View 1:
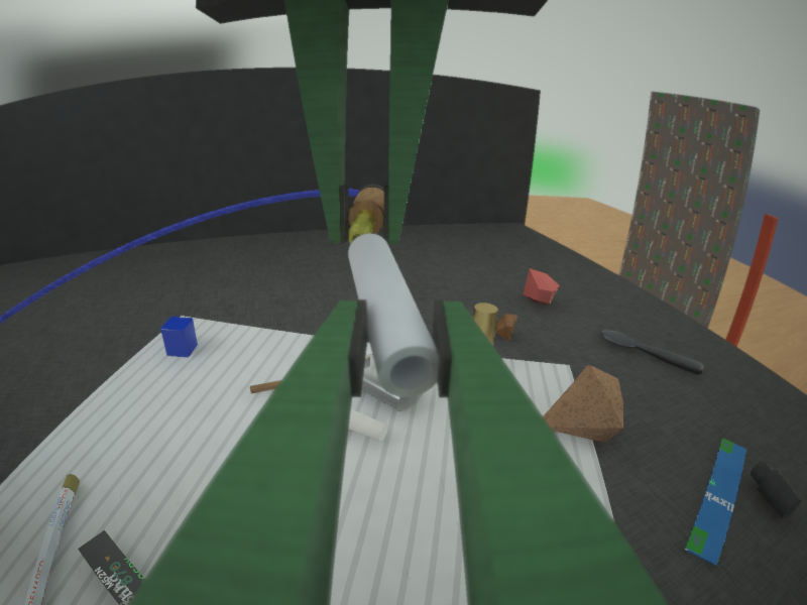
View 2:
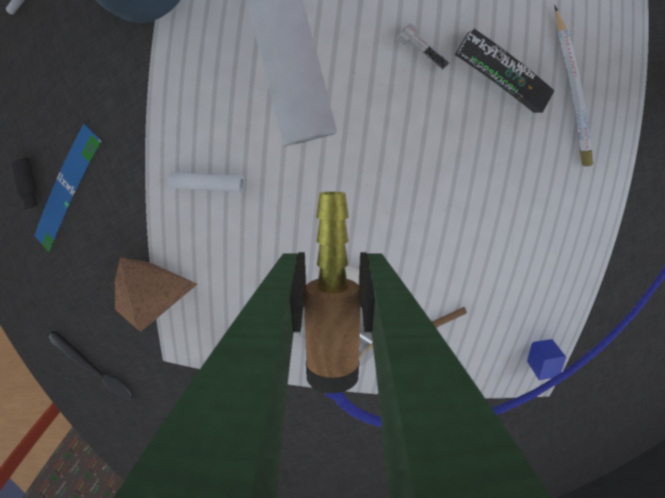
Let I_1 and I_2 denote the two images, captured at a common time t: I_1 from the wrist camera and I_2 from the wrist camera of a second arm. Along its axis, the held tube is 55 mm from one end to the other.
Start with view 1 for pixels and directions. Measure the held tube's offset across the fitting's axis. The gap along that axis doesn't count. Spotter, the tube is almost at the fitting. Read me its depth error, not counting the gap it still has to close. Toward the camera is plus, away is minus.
+1.7 mm
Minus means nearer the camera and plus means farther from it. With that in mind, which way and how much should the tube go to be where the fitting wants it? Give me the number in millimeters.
+1.7 mm
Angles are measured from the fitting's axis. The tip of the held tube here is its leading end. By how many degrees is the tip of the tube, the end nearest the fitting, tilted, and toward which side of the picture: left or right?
14° to the left
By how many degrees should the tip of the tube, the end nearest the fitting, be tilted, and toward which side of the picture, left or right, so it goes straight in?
14° to the right
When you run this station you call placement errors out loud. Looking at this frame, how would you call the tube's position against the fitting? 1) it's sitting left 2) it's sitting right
2
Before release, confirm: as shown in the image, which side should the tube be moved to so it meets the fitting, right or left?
Left
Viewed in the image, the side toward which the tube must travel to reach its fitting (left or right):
Left
